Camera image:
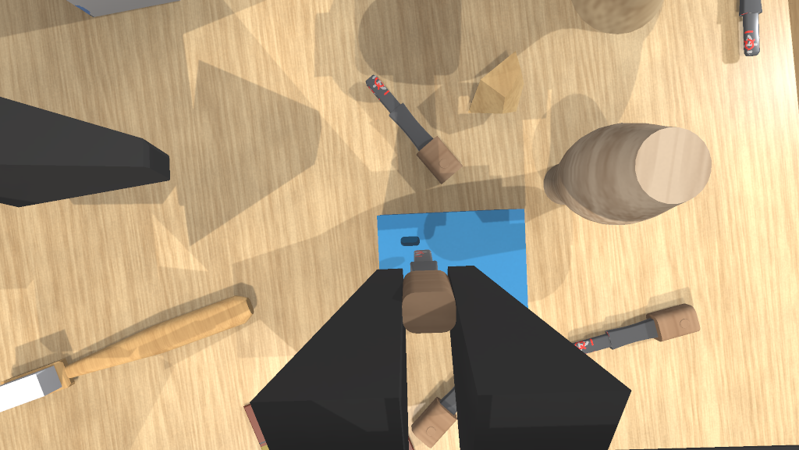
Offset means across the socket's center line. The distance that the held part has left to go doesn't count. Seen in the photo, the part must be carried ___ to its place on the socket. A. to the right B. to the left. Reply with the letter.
B

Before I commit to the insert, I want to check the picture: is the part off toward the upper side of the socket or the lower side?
It's off toward the lower side in the picture.

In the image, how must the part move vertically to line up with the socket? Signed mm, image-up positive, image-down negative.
+3 mm

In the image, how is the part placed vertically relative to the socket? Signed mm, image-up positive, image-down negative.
-3 mm

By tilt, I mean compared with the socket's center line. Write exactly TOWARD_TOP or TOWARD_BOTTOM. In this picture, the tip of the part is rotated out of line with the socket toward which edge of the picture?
TOWARD_TOP
